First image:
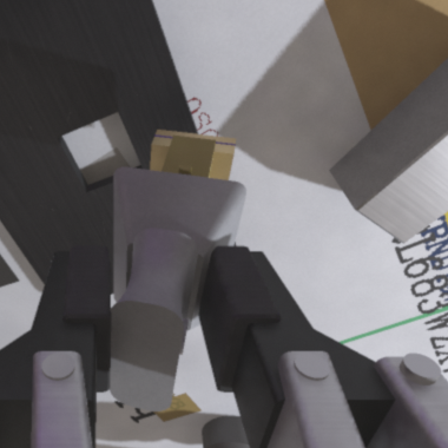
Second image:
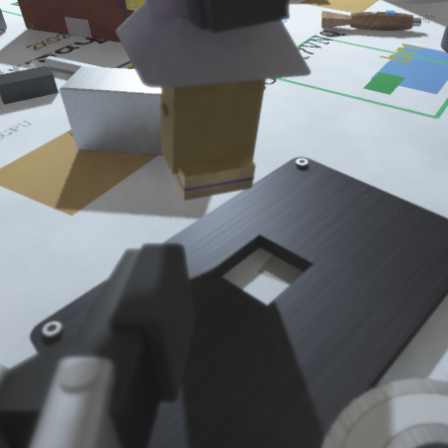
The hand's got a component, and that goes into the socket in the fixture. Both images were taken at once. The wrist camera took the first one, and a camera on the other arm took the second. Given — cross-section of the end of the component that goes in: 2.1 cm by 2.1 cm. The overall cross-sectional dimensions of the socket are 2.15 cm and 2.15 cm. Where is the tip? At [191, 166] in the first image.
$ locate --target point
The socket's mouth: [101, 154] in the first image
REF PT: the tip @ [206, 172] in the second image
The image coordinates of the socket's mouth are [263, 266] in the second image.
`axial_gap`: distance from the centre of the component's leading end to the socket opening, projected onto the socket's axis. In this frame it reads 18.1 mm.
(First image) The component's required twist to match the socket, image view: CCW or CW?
CCW
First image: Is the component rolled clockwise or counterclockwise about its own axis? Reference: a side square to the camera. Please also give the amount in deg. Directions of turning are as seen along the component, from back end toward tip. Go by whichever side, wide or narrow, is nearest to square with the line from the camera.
Counterclockwise, 6 degrees
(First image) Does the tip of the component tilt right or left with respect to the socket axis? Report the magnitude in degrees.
Right, 11 degrees
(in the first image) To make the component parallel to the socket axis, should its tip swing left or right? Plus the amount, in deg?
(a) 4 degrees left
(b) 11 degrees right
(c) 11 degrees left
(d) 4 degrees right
c
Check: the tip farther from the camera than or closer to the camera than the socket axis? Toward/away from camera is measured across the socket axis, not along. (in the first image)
Closer
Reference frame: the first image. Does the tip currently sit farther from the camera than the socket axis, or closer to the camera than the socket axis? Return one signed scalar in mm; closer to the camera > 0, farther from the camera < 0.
+5.5
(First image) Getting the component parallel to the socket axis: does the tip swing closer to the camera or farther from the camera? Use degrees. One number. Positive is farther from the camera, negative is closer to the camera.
+5
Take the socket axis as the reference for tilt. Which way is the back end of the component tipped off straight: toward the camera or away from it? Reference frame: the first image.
The back end is tipped away from the camera.
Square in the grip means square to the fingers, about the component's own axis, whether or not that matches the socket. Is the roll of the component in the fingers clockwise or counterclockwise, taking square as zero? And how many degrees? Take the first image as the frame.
Counterclockwise, 1 degree
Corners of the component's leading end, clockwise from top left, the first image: [159, 129], [234, 138], [221, 200], [155, 190]
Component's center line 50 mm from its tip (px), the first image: [160, 289]
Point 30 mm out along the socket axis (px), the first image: [91, 201]
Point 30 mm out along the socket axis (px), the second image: [261, 181]
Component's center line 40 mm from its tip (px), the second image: [216, 44]
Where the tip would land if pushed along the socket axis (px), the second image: [211, 219]
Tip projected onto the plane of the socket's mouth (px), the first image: [188, 140]
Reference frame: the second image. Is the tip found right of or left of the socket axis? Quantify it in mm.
Left, 15.0 mm
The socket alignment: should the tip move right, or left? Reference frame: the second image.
Right
